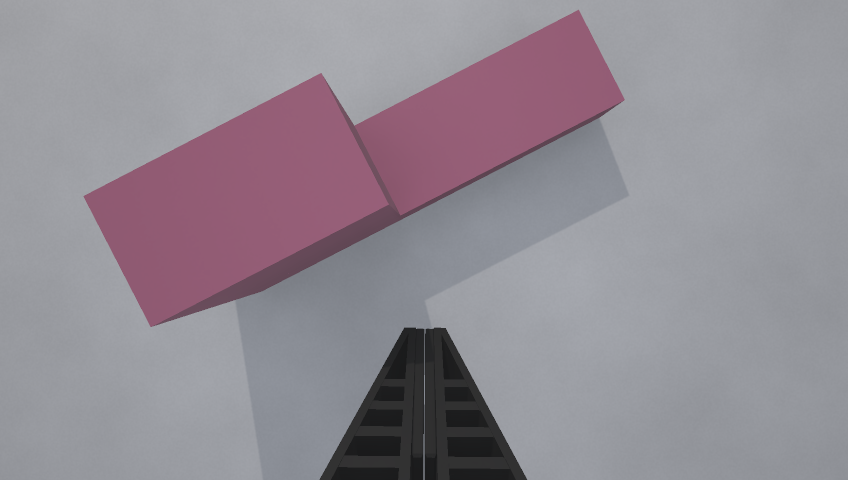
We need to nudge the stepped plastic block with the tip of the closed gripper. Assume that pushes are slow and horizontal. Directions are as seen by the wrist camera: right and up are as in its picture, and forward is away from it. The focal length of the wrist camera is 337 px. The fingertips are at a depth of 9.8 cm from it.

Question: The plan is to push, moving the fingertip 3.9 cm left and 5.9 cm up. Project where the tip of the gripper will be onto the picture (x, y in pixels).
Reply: [291, 143]

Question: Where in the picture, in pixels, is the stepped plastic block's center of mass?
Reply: [351, 180]

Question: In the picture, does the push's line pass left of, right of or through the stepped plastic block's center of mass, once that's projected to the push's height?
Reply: Left of it

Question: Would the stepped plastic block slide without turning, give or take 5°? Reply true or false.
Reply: false
